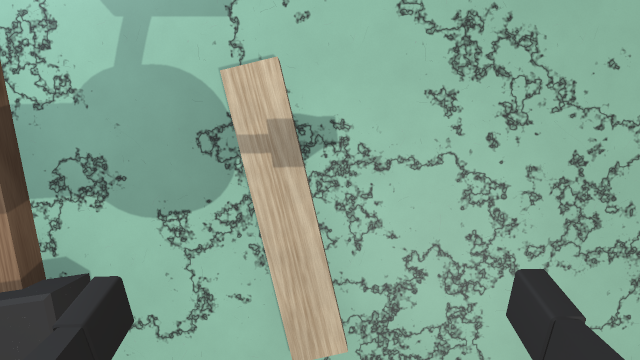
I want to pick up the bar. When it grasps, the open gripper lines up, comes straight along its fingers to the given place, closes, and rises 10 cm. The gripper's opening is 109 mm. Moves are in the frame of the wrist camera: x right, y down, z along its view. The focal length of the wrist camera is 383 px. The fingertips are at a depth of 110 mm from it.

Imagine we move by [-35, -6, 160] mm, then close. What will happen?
It's held firmly, and lifts cleanly.

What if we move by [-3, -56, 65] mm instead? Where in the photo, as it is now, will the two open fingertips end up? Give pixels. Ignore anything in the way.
[194, 133] and [432, 128]

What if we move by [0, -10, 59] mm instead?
[195, 235] and [442, 230]
